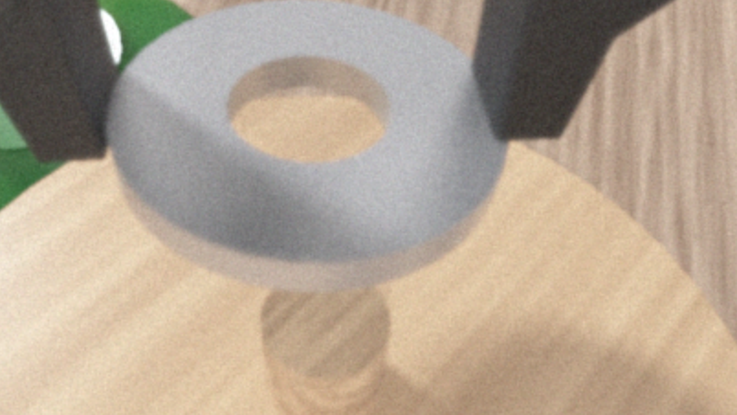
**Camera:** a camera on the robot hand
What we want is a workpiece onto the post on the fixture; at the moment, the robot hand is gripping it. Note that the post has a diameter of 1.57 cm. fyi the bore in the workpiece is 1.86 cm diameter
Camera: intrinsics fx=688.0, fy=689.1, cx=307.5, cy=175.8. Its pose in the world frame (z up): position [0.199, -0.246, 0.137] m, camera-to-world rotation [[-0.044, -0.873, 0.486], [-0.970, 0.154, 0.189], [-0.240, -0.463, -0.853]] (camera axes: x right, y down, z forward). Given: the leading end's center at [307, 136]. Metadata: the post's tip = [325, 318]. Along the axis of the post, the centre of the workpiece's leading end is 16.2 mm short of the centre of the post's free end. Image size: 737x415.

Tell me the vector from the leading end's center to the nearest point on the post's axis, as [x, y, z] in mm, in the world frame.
[-14.3, -2.3, 3.1]
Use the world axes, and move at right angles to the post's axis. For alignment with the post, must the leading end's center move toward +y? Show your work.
Move to the right ≈ 2.4 mm, along [-0.06, -0.97, -0.23]
Move further from the camera ≈ -14.6 mm, along [0.97, 0.00, -0.25]
y: 2.4 × -0.97 + -14.6 × 0.0 = -2.3 mm
Final answer: no
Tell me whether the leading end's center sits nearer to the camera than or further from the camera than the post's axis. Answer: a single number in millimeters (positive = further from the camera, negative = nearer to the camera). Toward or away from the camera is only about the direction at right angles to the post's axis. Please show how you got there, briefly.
Leading end at [307, 136], post at [325, 318]
Gap along the axis ≈ 16.2 mm
Pushed straight on, it lands at [307, 224]
Its miss has a component of 94.3 px further from the camera
Scale that way ≈ 6.46 px/mm
Offset = 94.3 / 6.46 = 14.6 mm
Final answer: 14.6
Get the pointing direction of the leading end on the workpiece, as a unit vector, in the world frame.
[-0.26, 0.28, -0.92]
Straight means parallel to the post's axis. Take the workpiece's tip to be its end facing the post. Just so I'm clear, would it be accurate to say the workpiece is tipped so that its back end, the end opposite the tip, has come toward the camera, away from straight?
No
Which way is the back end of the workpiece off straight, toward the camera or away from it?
Away from the camera, by 2°.
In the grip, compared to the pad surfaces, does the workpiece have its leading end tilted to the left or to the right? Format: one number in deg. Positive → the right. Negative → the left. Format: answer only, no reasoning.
-4
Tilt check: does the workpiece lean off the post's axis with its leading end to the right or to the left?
left
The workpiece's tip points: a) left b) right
a
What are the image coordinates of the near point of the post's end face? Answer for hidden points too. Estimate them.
[325, 379]
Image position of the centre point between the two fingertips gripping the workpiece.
[298, 109]
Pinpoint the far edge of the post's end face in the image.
[325, 265]
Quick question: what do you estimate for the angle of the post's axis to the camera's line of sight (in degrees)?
31°
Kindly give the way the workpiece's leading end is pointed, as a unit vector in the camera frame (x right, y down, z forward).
[-0.04, 0.70, 0.71]
